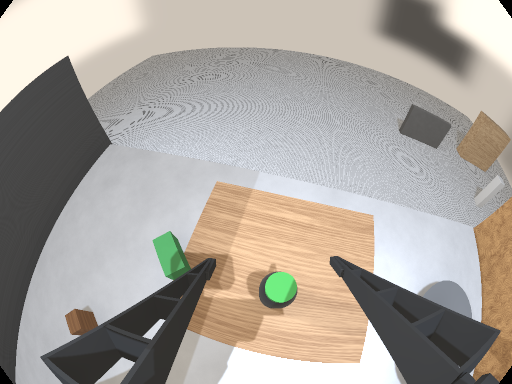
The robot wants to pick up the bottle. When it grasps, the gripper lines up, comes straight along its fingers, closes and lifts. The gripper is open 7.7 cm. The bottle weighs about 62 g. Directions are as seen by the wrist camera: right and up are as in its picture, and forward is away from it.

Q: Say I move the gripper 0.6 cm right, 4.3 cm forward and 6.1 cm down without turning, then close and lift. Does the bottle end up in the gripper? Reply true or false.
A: false

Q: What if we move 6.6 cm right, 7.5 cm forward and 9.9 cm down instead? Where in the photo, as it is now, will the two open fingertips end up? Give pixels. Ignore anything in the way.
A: (288, 314) and (347, 307)

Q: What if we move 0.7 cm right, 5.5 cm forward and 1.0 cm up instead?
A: (234, 232) and (316, 231)

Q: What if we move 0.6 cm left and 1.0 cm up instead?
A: (207, 247) and (323, 246)

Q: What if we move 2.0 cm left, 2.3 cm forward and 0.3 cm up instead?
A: (197, 247) and (294, 248)
